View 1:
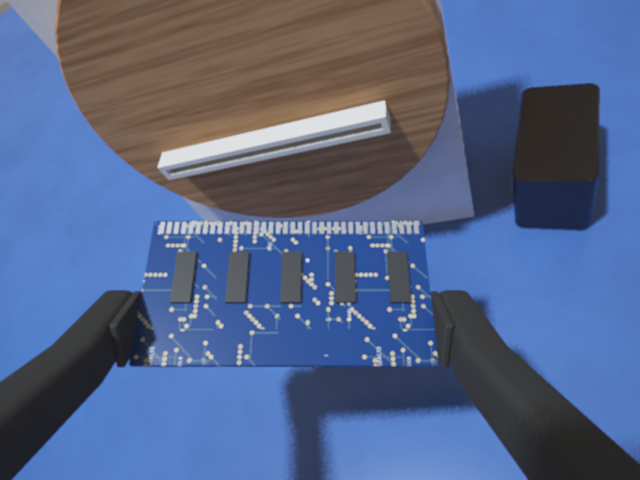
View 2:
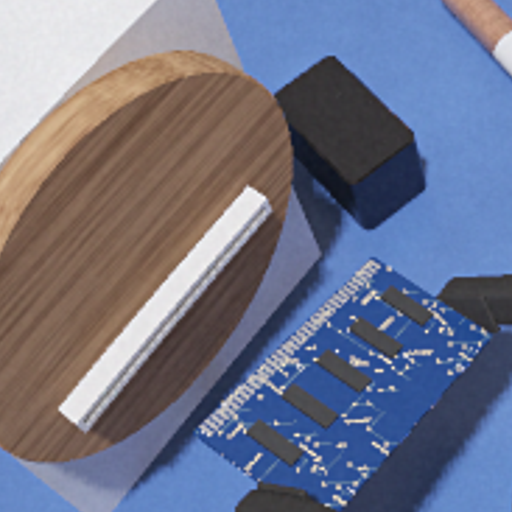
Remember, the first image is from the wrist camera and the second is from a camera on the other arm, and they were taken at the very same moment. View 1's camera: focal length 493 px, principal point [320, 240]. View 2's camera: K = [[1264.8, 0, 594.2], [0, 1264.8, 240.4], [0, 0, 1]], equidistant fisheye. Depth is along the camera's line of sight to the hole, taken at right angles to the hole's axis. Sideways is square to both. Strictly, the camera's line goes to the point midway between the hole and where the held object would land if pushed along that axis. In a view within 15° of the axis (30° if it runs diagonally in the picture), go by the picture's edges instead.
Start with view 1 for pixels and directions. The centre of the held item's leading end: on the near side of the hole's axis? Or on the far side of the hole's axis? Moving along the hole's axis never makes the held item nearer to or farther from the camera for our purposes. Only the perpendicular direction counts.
near side
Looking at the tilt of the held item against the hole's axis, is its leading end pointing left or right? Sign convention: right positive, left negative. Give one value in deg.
-4
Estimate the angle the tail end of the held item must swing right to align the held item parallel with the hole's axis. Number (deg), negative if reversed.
-4
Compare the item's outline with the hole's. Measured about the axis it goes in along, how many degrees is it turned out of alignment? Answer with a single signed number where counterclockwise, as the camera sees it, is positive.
-20 degrees
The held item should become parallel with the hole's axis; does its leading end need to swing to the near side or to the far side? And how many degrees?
6° to the far side
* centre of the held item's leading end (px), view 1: [288, 222]
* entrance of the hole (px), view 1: [267, 151]
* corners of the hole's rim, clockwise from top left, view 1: [166, 170], [379, 123], [381, 129], [171, 175]
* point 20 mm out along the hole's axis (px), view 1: [259, 199]
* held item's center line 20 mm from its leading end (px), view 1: [286, 289]
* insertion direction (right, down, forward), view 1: [0.06, -0.83, 0.56]
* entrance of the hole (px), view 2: [175, 313]
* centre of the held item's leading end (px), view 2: [287, 340]
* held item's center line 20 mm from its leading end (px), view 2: [349, 383]
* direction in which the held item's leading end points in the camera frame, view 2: [-0.84, -0.52, 0.16]
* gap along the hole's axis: 31.2 mm
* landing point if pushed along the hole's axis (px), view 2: [201, 280]
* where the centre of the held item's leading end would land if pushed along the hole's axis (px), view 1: [297, 141]
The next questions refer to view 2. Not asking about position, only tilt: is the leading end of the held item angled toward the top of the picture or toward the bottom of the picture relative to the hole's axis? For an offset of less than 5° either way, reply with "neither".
neither
